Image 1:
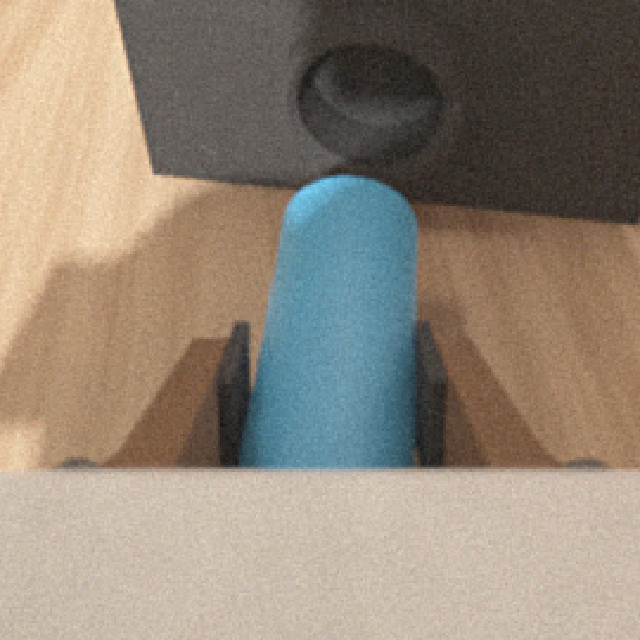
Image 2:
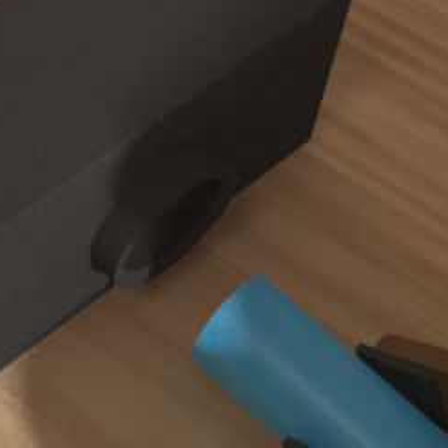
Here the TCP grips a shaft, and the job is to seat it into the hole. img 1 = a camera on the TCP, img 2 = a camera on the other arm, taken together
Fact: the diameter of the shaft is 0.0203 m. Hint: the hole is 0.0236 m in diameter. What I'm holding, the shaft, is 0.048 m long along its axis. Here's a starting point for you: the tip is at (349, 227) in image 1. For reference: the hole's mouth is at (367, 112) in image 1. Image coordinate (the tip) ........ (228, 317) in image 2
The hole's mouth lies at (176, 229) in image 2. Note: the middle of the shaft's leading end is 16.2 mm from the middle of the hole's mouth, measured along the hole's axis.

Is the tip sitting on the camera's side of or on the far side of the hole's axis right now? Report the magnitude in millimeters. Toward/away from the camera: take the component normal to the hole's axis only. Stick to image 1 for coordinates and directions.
9.6 mm to the far side
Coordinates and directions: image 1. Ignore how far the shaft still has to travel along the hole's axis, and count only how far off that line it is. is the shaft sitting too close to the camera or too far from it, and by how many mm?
too far from the camera, 9.6 mm
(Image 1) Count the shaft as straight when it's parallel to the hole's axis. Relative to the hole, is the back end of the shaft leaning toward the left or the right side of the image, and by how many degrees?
Toward the right side, 6 degrees
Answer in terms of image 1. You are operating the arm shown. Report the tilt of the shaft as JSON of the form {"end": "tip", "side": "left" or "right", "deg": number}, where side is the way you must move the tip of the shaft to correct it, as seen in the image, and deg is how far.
{"end": "tip", "side": "right", "deg": 6}
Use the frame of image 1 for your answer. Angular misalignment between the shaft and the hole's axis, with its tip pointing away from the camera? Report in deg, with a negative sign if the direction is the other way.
+2
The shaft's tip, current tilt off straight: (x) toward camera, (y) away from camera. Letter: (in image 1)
y
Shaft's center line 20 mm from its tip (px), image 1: (340, 330)
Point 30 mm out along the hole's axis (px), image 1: (333, 247)
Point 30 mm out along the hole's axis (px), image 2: (286, 348)
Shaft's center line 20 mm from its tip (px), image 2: (309, 390)
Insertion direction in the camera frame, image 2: [-0.66, -0.62, 0.43]
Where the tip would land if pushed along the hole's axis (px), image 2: (171, 255)
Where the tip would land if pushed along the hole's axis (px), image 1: (366, 160)
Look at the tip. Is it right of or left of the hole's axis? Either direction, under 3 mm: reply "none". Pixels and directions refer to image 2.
Left
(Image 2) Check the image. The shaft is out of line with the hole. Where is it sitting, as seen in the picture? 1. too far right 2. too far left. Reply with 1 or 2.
2
